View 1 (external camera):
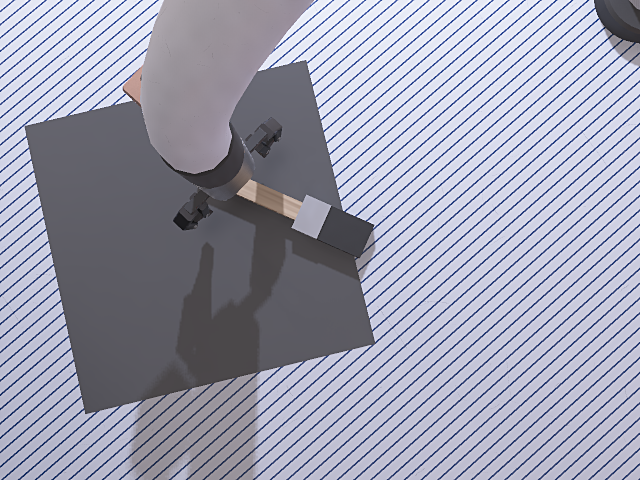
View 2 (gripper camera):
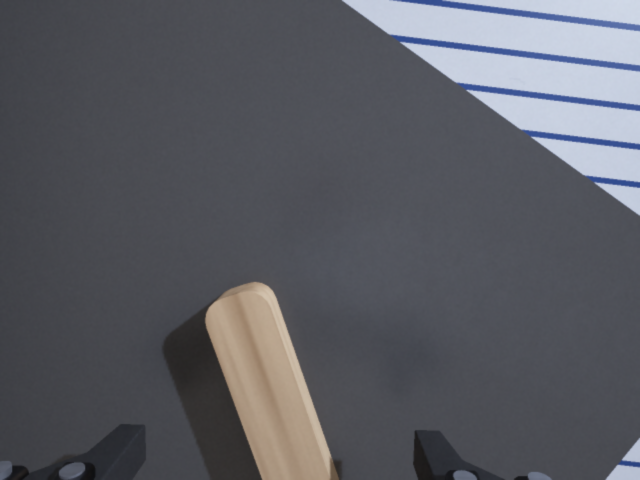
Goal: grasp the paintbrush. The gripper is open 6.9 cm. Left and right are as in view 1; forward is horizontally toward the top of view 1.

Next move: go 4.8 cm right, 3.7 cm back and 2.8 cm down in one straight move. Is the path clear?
No.
